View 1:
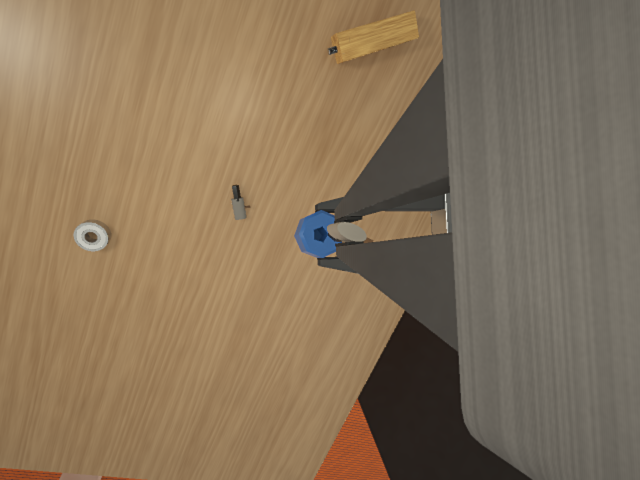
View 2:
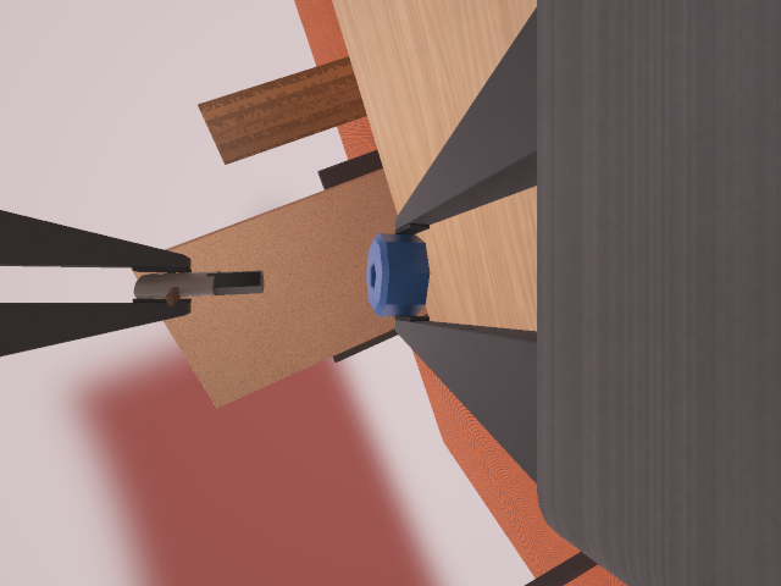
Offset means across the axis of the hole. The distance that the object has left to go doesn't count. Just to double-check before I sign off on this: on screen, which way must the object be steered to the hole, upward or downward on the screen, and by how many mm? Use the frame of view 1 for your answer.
Upward, 1.5 mm

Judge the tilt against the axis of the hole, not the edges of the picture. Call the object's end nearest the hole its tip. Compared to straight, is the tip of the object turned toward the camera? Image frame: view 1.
No

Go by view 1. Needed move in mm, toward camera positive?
-4.6 mm

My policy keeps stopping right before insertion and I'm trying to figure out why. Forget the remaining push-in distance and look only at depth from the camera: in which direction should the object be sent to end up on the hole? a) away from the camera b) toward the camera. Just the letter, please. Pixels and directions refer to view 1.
a

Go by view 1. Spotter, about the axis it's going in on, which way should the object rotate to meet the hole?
Counterclockwise
